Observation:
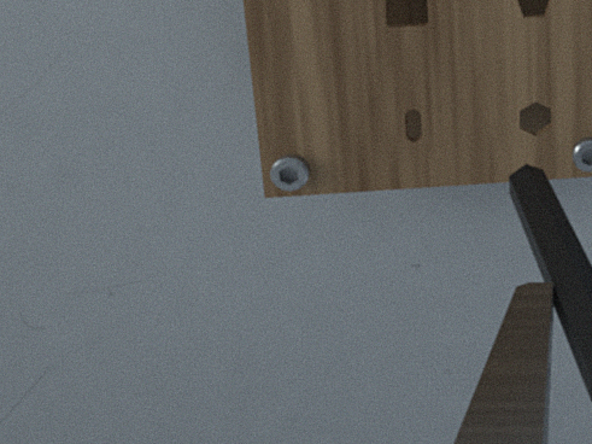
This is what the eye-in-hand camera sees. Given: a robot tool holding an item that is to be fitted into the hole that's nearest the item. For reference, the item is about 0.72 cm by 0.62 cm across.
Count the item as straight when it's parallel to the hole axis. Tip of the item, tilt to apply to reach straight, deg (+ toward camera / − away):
-5°
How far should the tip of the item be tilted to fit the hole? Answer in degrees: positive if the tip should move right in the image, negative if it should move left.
+11°
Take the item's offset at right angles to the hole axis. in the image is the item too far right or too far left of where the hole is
too far left
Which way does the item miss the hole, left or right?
left
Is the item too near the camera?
No
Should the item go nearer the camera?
Yes
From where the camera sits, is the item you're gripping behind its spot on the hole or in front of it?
Behind
